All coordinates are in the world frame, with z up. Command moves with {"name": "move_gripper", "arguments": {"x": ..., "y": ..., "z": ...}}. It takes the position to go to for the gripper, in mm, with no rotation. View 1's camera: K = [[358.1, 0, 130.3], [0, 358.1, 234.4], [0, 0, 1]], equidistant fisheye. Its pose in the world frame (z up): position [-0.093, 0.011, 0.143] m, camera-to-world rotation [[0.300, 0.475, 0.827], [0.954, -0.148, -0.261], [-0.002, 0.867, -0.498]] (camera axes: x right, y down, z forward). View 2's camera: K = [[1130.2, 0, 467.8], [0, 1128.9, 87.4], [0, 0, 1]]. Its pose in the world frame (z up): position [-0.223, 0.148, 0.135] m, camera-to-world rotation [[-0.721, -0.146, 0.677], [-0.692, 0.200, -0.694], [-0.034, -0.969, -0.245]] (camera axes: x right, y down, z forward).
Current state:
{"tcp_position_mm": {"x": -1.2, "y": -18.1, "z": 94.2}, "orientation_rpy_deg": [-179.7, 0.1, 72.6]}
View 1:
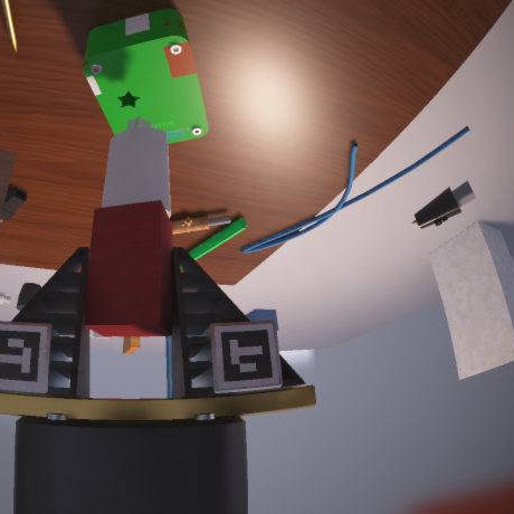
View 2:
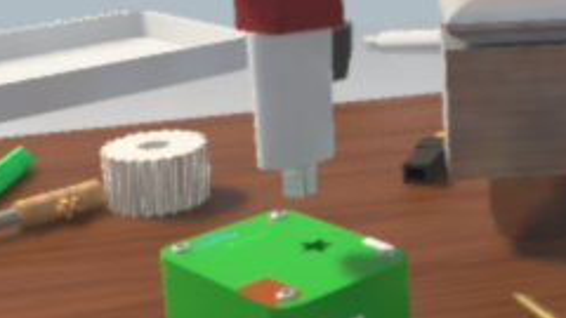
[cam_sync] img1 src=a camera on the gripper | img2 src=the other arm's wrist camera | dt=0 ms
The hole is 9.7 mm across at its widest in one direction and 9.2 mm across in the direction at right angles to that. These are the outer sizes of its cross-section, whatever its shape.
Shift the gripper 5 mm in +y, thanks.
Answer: {"name": "move_gripper", "arguments": {"x": -1.2, "y": -13.1, "z": 94.2}}
